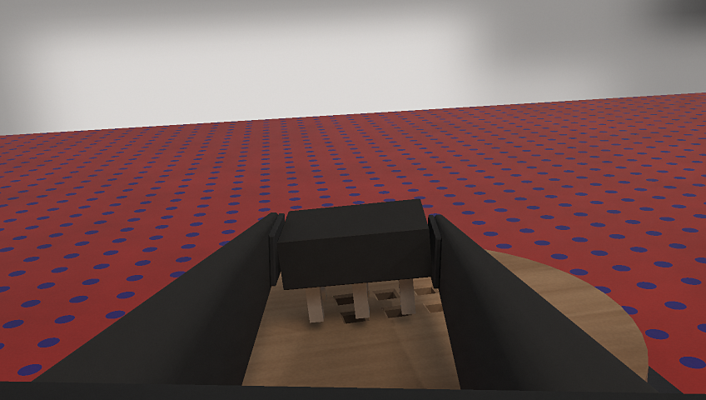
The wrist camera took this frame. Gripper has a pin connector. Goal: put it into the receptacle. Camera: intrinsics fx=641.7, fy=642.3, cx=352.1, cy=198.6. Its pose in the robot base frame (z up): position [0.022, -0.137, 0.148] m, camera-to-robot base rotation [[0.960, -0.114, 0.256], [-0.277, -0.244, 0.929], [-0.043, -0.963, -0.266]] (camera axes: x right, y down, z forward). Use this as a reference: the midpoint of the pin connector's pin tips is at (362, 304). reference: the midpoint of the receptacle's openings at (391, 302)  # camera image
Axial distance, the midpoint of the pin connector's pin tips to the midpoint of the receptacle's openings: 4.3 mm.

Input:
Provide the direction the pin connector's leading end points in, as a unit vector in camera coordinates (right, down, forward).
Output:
[0.11, 0.95, 0.28]
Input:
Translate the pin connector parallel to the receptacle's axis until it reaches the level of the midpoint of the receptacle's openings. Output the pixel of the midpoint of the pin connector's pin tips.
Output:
(363, 319)
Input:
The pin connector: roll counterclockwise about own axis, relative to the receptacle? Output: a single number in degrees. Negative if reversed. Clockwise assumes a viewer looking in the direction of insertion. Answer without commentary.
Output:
-12.3
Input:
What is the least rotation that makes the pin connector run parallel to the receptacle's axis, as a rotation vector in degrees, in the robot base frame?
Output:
[0, 4, 0]
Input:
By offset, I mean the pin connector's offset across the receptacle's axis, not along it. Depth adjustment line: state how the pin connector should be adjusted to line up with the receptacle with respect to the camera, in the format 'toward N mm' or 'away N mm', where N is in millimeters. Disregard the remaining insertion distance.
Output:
away 10.2 mm
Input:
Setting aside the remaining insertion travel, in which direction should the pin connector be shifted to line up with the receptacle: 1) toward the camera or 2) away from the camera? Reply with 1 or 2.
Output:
2
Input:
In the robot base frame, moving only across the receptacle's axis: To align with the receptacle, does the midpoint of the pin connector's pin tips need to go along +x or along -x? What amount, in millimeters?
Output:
10.6 mm +x
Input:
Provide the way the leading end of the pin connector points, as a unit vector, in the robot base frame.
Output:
[0.06, 0.00, -1.00]
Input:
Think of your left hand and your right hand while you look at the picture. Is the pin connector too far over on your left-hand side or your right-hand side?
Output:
It's too far over on the left-hand side.
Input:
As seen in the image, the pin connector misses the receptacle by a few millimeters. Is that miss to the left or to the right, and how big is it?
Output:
To the left, 7.9 mm
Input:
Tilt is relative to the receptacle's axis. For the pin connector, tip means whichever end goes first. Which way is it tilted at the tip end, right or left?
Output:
right
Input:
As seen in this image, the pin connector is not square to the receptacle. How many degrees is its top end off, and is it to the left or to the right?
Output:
3.6 degrees, to the left
